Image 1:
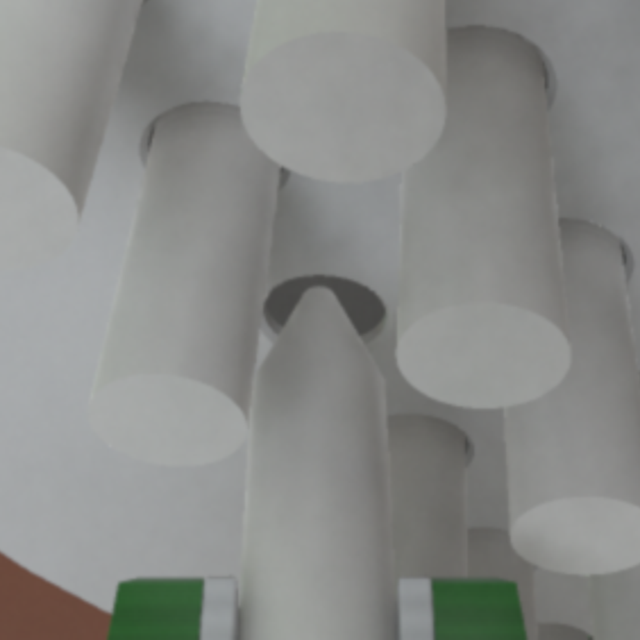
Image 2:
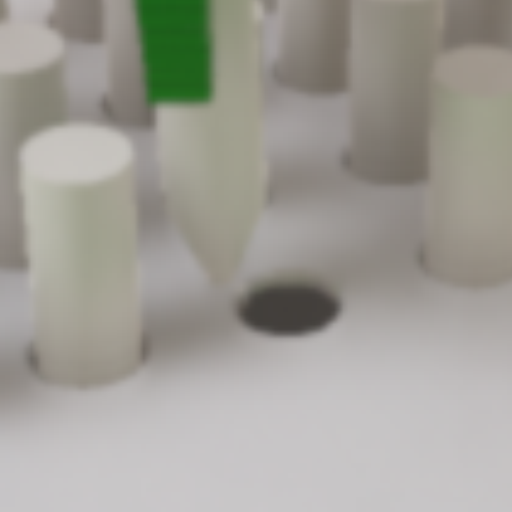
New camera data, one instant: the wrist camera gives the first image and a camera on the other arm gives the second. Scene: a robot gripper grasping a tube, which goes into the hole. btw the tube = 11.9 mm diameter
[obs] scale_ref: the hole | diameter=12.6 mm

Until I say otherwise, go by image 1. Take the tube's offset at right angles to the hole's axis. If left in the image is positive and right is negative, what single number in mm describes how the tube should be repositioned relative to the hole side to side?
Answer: -0.7 mm
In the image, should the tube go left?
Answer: No
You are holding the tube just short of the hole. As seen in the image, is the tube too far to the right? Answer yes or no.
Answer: No
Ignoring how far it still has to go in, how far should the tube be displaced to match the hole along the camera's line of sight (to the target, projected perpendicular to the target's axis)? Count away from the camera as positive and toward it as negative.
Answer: +8.0 mm
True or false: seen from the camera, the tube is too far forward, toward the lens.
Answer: True
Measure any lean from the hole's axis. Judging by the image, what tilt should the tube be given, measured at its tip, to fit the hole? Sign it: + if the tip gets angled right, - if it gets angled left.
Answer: 4°
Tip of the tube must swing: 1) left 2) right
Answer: 2
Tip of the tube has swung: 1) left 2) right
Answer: 1
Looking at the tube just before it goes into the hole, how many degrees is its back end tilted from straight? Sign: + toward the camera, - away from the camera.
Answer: +3°
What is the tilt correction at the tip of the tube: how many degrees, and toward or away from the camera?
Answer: 3° toward the camera
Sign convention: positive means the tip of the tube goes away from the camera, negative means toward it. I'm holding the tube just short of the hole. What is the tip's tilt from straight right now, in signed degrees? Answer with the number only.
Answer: 3
